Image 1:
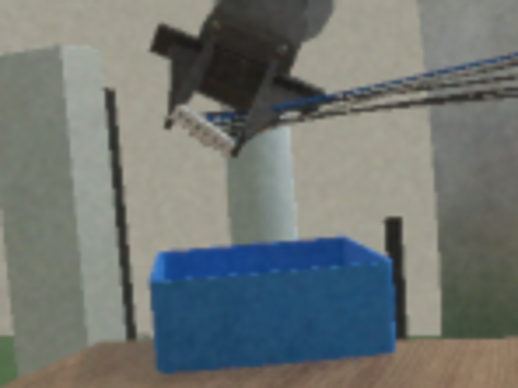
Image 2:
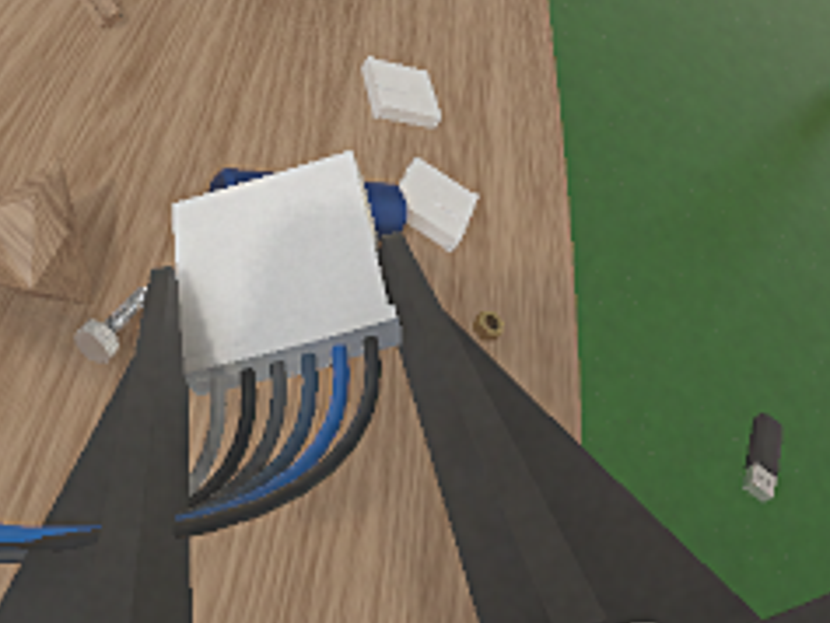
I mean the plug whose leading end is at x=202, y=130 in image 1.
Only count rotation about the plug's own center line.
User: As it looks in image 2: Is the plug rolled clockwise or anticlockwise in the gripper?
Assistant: anticlockwise

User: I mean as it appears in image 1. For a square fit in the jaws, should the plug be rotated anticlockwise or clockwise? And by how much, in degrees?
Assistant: anticlockwise, 13°

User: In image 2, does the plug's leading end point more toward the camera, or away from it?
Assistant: away
